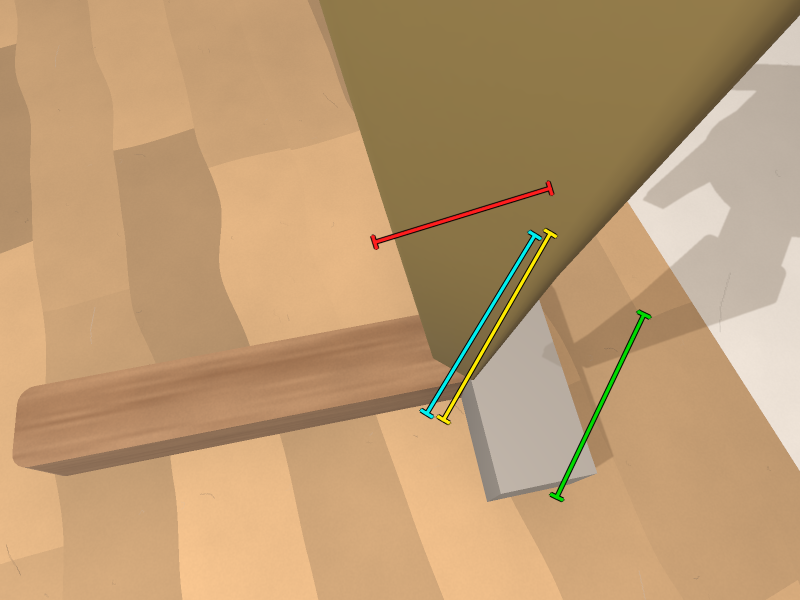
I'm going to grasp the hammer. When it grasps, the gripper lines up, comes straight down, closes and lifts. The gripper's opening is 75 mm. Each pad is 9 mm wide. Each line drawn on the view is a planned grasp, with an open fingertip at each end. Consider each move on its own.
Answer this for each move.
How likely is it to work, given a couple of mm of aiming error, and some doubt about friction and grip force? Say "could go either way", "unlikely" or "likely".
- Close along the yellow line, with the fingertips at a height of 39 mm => unlikely
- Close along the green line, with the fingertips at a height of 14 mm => unlikely
